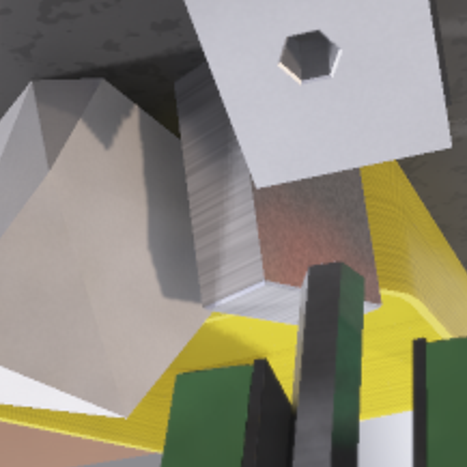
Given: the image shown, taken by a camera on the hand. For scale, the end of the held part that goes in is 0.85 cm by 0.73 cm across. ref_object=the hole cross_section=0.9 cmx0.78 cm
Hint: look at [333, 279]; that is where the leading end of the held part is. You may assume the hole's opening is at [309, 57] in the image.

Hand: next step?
Tilt the held part's tail end 6 degrees right, pivoting on its tip. Turn it 3 degrees clockwise, as seen from its tail end. Move the held part 0.08 cm left and 0.51 cm toward the camera. Then slide it straight in.
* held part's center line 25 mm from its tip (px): [322, 445]
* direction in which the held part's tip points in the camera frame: [0.03, -0.82, 0.57]
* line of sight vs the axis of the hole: 35 degrees
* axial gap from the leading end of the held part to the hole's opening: 4.01 cm
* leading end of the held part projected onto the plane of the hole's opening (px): [317, 86]
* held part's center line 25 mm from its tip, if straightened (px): [346, 441]
